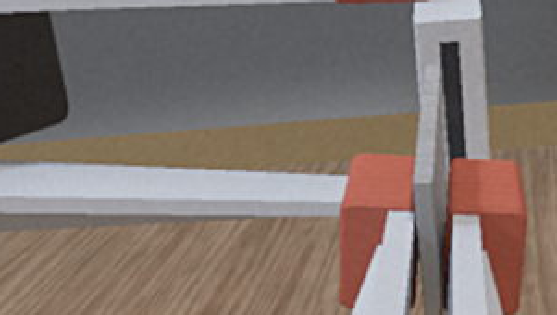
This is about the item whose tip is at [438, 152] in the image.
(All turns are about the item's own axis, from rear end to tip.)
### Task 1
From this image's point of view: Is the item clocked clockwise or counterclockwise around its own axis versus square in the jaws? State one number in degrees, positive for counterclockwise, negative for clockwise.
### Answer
6

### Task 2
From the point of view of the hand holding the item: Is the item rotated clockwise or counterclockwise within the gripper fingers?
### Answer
counterclockwise

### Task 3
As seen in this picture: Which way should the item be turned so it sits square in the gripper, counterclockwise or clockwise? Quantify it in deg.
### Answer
clockwise, 6 degrees

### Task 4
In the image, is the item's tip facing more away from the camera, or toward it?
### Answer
away
